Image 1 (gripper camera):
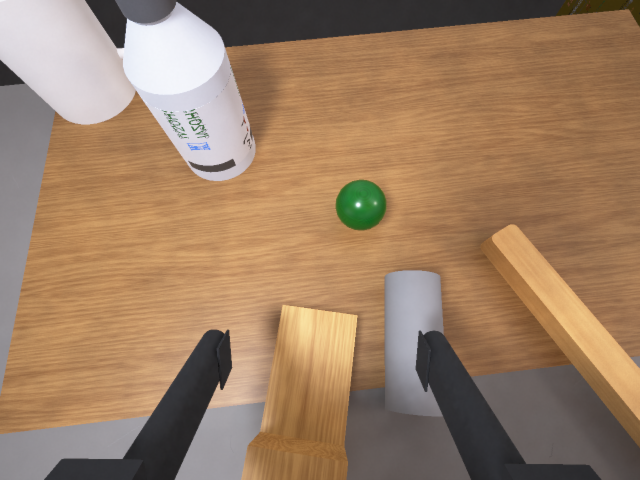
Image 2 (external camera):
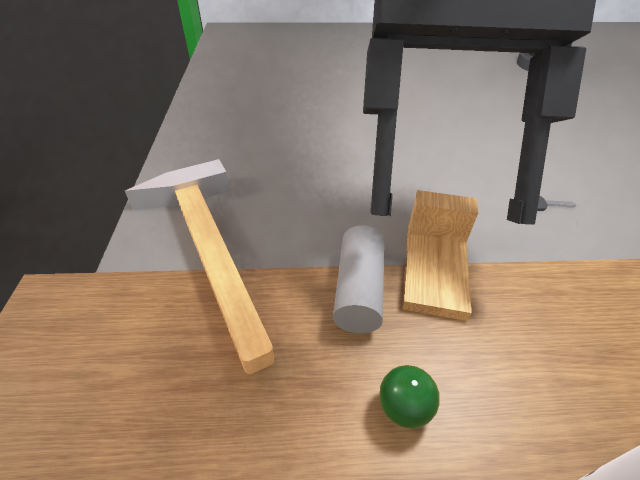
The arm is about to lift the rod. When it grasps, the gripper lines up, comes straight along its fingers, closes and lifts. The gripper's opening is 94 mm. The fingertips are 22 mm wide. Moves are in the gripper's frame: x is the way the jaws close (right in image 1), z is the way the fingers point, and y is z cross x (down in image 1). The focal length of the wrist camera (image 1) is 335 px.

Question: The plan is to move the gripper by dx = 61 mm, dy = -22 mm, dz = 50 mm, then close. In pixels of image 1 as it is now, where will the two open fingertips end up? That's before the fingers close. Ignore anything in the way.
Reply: [346, 272] and [496, 273]

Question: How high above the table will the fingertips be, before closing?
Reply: 59 mm

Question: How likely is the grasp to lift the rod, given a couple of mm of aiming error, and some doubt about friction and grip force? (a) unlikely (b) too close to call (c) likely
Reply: a

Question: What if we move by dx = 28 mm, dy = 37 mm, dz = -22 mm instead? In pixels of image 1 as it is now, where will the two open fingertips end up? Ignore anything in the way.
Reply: [283, 445] and [484, 447]

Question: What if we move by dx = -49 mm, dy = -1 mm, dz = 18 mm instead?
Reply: [151, 327] and [319, 328]

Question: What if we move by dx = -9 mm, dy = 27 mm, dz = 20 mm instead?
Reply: [228, 369] and [389, 370]

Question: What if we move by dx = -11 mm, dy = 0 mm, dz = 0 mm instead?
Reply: [208, 348] and [394, 349]

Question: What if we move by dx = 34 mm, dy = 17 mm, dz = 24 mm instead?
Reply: [301, 350] and [462, 351]

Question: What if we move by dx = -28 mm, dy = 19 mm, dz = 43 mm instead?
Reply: [207, 335] and [352, 336]

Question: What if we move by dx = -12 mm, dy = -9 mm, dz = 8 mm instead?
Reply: [210, 325] and [390, 326]

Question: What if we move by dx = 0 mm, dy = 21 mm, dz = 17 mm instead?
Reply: [241, 364] and [406, 365]
